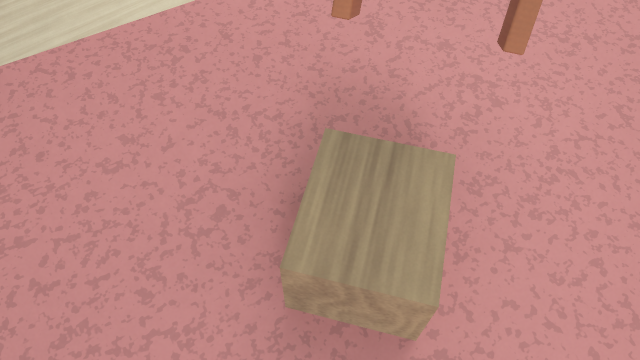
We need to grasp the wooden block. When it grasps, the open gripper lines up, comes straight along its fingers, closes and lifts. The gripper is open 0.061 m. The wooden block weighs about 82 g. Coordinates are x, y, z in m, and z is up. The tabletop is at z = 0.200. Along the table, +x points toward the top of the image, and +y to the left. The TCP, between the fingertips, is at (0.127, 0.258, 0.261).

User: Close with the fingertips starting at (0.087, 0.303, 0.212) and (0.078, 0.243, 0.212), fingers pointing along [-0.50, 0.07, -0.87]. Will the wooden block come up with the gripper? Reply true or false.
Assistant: true
